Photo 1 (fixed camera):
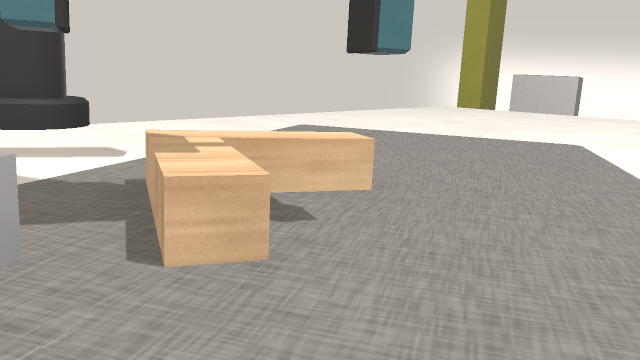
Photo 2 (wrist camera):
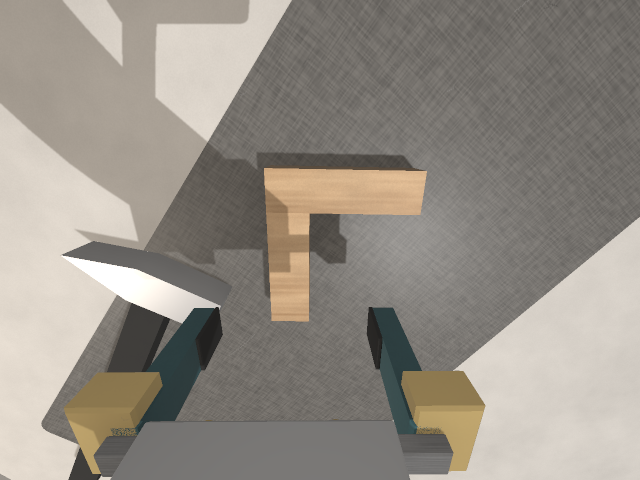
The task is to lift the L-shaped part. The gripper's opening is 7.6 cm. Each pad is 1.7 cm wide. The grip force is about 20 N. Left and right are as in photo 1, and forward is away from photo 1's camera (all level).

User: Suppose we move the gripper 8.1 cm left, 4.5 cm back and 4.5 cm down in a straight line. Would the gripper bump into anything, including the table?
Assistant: Yes.
